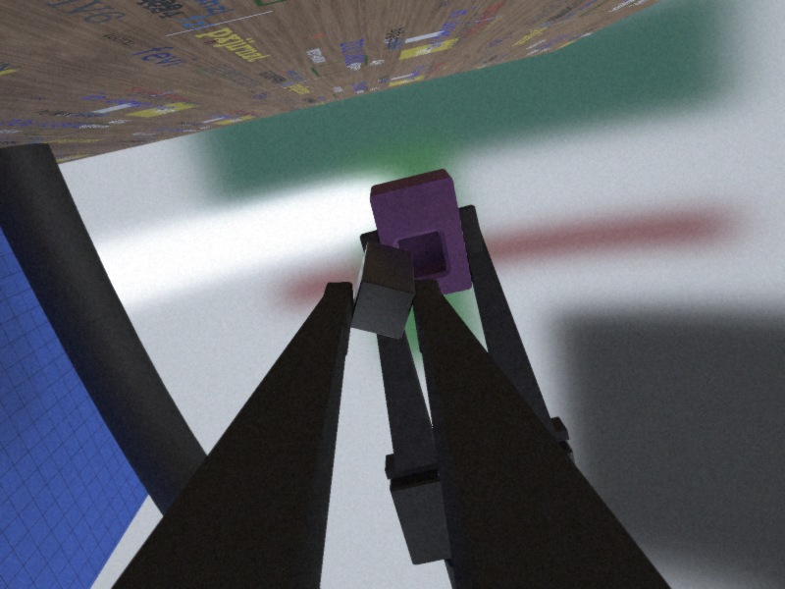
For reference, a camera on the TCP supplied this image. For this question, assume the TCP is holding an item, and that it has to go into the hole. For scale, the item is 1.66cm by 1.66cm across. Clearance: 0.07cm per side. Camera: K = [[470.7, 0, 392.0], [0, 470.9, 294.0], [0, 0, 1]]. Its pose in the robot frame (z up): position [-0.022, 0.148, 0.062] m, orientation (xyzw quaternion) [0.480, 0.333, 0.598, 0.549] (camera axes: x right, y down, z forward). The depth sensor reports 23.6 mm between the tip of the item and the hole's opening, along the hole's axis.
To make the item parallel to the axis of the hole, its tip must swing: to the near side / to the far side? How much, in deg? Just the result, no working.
1.9° to the far side
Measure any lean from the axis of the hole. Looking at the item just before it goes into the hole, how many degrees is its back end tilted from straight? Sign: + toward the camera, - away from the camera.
-1.9°
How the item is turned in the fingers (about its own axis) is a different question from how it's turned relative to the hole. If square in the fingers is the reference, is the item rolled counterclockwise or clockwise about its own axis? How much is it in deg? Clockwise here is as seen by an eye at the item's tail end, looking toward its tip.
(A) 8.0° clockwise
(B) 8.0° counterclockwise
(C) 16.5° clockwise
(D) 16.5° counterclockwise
C
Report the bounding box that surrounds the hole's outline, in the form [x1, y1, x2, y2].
[396, 231, 447, 281]
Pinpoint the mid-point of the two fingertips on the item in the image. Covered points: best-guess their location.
x=382, y=292
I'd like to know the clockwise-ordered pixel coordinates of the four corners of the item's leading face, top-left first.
x=369, y=241, x=411, y=252, x=399, y=290, x=358, y=280
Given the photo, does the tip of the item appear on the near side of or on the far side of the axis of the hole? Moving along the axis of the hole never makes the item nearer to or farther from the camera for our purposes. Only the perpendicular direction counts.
Near side
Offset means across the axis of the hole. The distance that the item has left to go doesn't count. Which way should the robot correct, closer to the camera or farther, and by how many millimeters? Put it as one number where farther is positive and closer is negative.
+6 mm
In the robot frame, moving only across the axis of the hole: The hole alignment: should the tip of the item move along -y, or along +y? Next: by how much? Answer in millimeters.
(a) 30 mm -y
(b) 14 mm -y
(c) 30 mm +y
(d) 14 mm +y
d
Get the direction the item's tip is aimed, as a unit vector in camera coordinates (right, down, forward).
[0.01, -0.44, 0.90]
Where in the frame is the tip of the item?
x=384, y=266
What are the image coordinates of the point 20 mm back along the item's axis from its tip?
x=383, y=290
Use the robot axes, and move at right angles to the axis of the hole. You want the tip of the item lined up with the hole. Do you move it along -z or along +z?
+z
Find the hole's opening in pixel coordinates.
x=422, y=257
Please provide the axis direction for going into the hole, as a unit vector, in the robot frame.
[0.99, -0.06, -0.08]
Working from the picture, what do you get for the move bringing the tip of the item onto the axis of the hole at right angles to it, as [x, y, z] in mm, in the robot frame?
[1.6, 14.2, 7.8]
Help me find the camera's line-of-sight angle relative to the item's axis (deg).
22.5
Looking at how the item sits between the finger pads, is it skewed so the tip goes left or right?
Right
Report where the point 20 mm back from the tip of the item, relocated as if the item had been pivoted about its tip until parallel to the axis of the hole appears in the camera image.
x=384, y=288
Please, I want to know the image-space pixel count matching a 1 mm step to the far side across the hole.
2.3
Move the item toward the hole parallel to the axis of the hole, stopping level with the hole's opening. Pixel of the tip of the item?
x=384, y=246
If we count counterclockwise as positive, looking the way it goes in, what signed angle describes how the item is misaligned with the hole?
-28.6°
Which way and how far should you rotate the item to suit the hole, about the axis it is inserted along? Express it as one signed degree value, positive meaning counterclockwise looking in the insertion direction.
+28.6°
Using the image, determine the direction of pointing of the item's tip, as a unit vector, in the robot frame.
[0.99, -0.03, -0.11]
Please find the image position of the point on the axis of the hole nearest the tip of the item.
x=427, y=278
